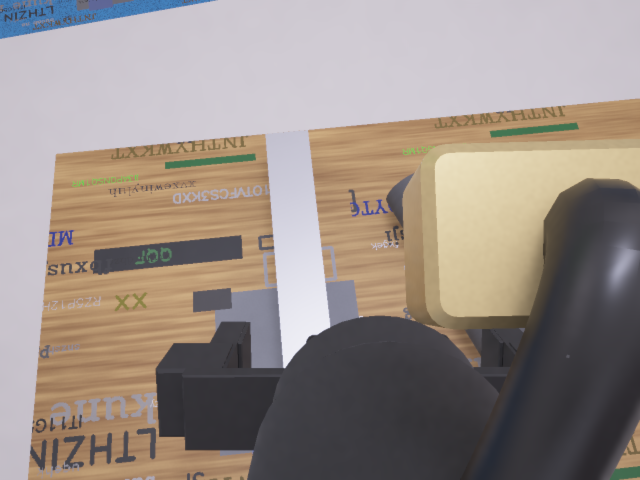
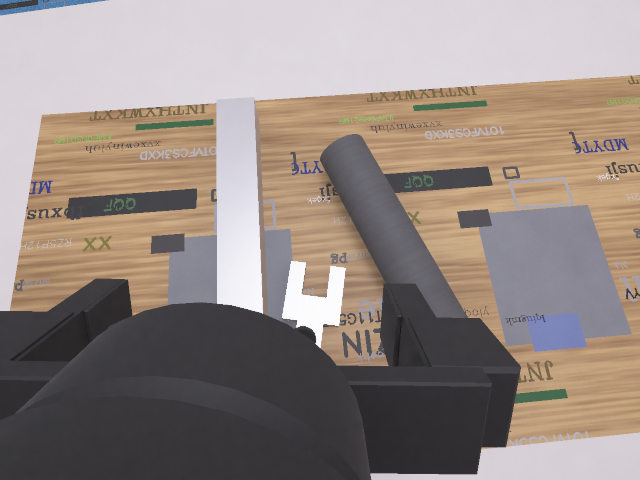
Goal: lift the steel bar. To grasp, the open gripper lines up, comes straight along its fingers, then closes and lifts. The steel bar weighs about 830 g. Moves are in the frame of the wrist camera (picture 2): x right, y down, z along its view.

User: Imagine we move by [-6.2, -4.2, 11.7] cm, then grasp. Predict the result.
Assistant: A finger hits the steel bar on the way in.

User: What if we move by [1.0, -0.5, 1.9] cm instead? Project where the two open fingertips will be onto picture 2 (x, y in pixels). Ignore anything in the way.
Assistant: [181, 284] and [399, 287]

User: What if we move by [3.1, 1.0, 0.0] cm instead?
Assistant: [227, 335] and [476, 339]
